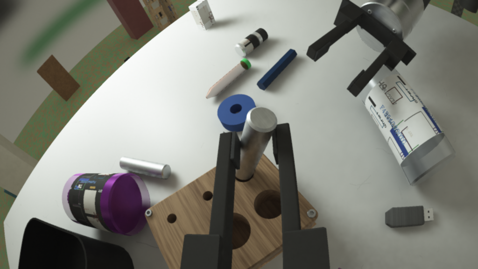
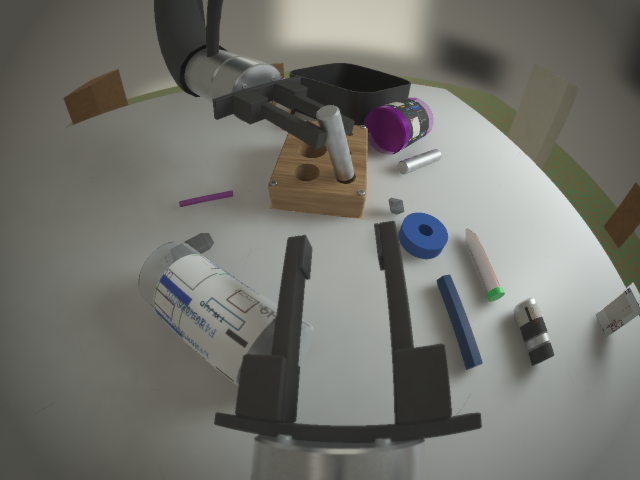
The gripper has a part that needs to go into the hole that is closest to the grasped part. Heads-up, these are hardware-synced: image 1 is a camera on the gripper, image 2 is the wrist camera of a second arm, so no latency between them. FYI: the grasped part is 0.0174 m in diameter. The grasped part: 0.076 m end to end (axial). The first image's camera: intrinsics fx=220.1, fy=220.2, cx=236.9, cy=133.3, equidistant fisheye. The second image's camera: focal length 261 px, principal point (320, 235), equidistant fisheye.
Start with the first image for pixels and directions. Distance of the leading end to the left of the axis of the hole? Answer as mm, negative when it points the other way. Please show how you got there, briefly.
Leading end at (243, 170), hole at (243, 172)
Gap along the axis ≈ 2.3 mm
Pushed straight in, it lands at (243, 172)
Its miss has a component of 0.1 px left
Scale that way ≈ 1.17 px/mm
Offset = 0.1 / 1.17 = 0.1 mm
Final answer: +0.1
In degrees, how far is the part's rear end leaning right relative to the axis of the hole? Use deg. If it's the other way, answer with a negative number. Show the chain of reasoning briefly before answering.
Leading end at (243, 170)
50 mm back along its center line: (254, 141)
If it were straight, that would be at (232, 135)
The difference has a component of 18.7 px right
At about 1.53 px/mm, that's 18.7 / 1.53 = 12.2 mm
Its rear end leans asin(12.2 / 50) = 14° that way, so its leading end points left
Final answer: +14
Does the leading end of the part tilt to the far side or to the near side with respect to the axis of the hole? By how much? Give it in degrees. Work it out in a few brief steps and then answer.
Leading end at (243, 170)
50 mm back along its center line: (254, 141)
If it were straight, that would be at (232, 135)
The difference has a component of 9.9 px to the near side
At about 1.22 px/mm, that's 9.9 / 1.22 = 8.1 mm
Its rear end leans asin(8.1 / 50) = 9° that way, so its leading end points to the far side
Final answer: Far side, 9 degrees
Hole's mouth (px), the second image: (344, 176)
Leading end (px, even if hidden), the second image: (345, 174)
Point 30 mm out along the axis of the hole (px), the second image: (347, 151)
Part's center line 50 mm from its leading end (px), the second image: (334, 136)
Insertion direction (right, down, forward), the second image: [-0.02, 0.55, 0.83]
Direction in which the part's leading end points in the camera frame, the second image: [0.24, 0.41, 0.88]
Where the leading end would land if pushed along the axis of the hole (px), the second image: (345, 176)
